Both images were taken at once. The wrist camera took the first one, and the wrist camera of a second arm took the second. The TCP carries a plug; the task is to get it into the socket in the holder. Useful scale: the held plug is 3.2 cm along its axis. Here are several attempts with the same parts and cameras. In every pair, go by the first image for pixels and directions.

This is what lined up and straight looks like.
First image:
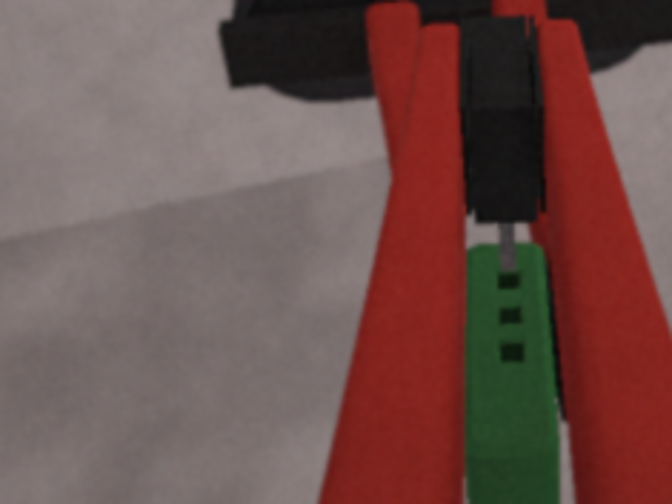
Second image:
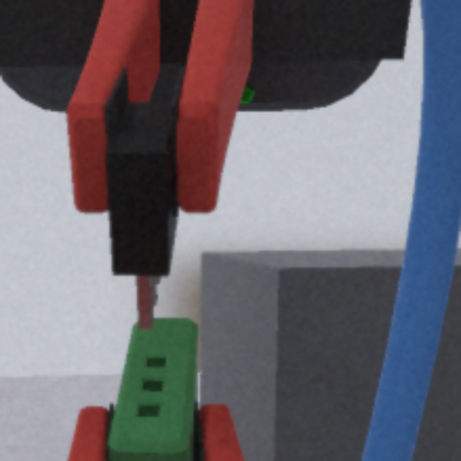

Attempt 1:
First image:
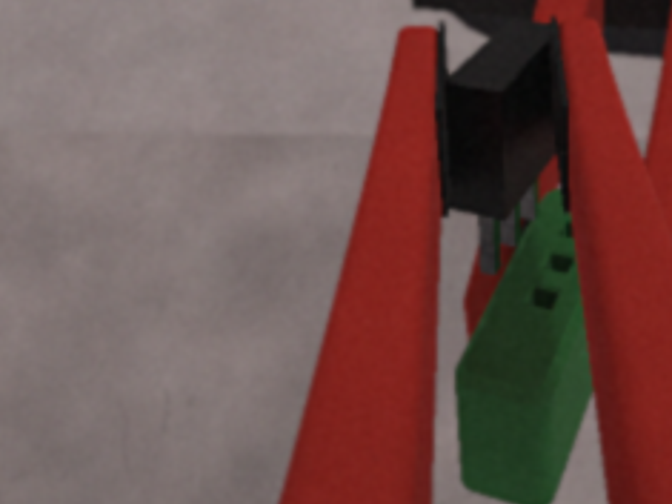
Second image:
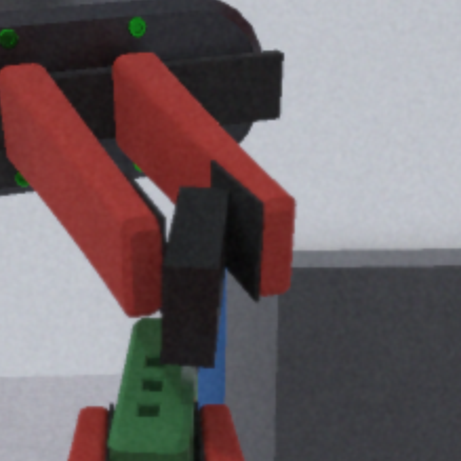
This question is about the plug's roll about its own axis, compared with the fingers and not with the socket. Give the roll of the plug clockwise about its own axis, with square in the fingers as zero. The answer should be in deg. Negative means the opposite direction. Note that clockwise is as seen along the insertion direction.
24
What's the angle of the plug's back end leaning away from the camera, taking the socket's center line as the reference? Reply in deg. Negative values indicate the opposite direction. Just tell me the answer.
7
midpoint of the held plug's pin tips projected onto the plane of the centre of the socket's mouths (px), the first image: [511, 254]
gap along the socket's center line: 3 mm

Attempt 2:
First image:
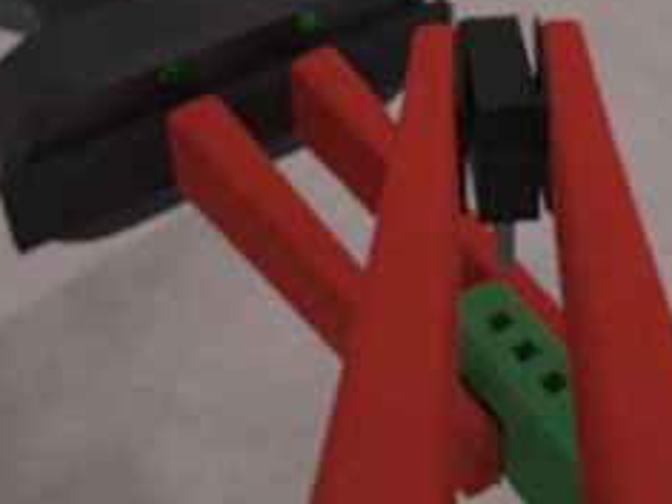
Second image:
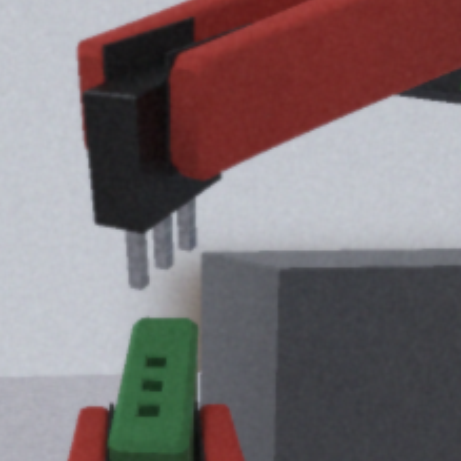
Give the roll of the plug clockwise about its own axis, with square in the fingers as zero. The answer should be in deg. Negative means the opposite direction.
-5
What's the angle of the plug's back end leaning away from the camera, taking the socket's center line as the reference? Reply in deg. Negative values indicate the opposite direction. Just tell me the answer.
0
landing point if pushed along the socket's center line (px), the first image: [505, 350]
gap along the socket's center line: 26 mm
